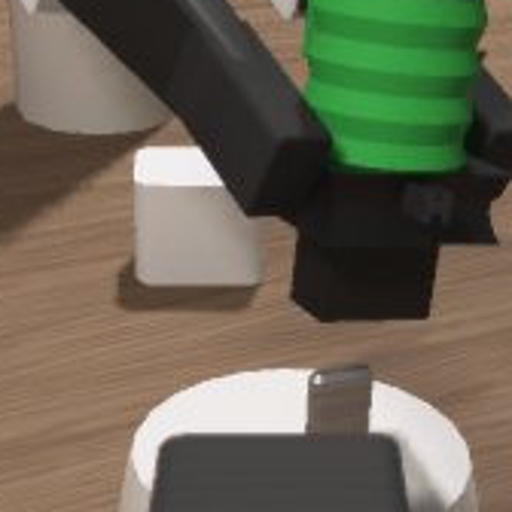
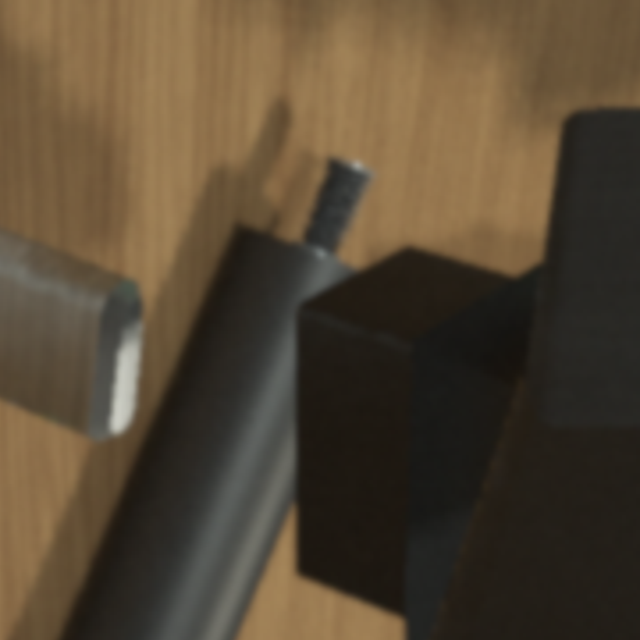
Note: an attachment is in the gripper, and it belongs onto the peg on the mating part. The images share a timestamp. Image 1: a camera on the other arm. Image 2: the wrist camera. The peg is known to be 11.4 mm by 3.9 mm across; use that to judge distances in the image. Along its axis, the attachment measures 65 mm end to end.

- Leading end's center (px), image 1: (358, 309)
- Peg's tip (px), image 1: (341, 369)
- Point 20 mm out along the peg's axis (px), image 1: (349, 256)
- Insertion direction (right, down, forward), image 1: [-0.03, 0.83, 0.56]
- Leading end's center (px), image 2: (352, 407)
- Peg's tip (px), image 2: (127, 366)
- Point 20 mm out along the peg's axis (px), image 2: (407, 480)
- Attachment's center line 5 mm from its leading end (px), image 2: (417, 430)
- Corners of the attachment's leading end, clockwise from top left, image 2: (292, 302), (410, 239), (403, 497), (291, 581)
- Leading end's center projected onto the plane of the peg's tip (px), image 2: (177, 337)
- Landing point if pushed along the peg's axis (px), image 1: (353, 383)

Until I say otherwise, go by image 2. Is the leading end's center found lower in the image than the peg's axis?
No

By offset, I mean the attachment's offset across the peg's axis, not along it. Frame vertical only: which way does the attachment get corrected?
Toward the bottom

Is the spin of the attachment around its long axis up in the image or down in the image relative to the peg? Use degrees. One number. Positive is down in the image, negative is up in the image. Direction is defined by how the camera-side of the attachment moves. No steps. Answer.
3

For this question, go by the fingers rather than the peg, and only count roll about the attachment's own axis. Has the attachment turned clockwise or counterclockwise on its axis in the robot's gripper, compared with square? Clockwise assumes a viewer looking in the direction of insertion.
Clockwise

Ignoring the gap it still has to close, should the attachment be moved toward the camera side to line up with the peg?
Yes

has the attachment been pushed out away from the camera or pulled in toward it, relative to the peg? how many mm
pushed out away from the camera, 4.1 mm

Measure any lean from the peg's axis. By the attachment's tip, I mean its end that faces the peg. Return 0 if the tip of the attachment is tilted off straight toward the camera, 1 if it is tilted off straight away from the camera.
1
